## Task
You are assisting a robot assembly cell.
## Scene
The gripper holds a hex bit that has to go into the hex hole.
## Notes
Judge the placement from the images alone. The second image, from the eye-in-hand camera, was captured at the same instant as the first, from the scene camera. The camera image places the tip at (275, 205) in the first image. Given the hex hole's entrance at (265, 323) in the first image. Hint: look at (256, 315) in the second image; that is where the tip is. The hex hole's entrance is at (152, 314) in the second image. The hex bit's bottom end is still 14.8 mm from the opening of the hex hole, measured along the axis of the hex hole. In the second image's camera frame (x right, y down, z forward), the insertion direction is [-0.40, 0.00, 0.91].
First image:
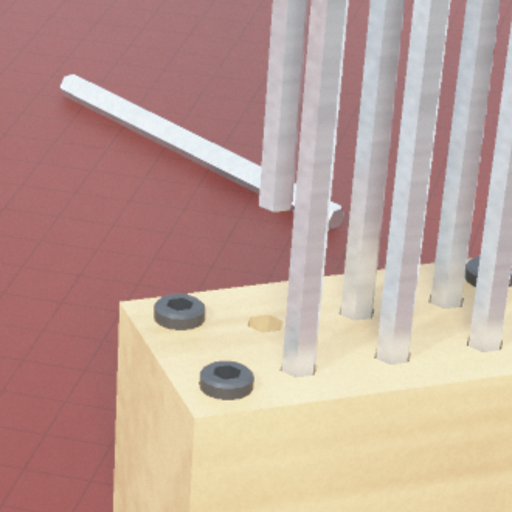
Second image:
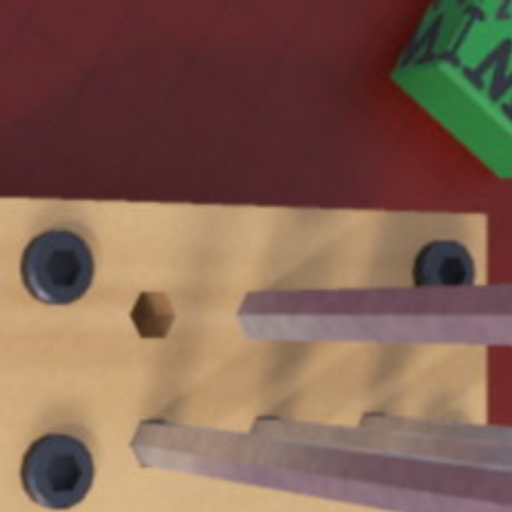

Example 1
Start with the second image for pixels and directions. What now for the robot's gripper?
It's lined up and straight, so slide it straight in.
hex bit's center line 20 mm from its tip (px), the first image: (288, 33)
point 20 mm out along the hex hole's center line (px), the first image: (277, 162)
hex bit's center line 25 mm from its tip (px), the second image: (500, 314)
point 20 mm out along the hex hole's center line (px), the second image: (296, 314)
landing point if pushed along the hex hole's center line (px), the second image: (154, 315)
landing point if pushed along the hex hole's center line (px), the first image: (266, 323)
